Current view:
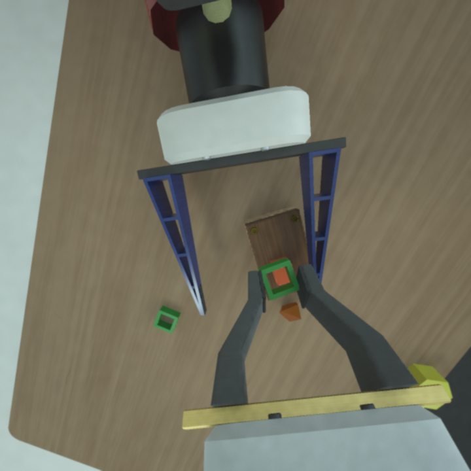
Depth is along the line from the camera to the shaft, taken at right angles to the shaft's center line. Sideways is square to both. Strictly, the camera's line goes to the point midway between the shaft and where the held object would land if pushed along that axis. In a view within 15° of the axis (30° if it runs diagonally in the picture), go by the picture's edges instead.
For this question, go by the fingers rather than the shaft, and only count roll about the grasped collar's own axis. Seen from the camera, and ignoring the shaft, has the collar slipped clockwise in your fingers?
No

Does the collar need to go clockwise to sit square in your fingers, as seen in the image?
Yes

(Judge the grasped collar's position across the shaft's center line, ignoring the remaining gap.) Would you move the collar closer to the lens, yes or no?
No

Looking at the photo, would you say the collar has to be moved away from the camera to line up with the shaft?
Yes

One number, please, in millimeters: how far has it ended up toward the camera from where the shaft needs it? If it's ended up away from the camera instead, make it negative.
+7.3 mm

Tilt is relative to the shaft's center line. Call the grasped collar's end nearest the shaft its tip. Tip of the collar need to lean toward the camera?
Yes

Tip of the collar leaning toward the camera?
No

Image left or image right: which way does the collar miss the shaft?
Image left

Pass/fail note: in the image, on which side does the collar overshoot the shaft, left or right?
Left

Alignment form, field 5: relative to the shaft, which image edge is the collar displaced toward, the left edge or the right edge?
Left edge
